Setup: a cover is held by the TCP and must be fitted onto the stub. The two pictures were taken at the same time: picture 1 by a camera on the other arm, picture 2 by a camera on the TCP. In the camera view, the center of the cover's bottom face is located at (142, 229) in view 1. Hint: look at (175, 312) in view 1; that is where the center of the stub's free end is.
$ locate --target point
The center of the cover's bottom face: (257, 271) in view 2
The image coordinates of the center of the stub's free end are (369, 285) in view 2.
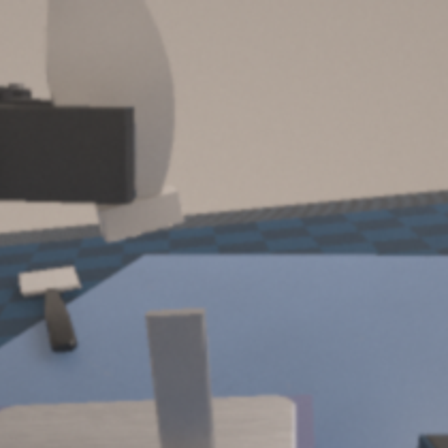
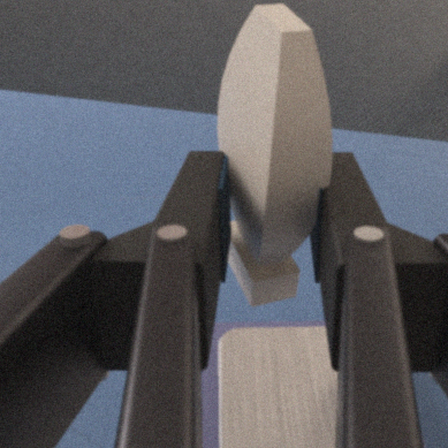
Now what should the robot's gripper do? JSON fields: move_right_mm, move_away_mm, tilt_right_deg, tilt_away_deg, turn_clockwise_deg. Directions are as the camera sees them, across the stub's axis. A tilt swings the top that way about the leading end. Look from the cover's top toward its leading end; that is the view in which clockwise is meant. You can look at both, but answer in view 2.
{"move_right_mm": 28.9, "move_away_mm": 18.0, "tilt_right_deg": -3, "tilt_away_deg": 7, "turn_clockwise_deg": 18}
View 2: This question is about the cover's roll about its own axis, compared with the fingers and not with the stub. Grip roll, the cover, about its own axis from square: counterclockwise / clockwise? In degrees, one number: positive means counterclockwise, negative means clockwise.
22
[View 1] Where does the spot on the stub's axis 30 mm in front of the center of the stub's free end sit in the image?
(163, 182)
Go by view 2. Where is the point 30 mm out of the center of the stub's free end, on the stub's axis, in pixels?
(385, 190)
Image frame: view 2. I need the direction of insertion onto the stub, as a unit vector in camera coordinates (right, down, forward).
[-0.05, 0.86, 0.51]
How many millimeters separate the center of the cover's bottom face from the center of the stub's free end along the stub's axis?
13.6 mm
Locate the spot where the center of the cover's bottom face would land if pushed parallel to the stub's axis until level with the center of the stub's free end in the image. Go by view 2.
(255, 314)
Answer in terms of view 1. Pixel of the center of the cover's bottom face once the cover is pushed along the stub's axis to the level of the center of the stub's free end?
(148, 279)
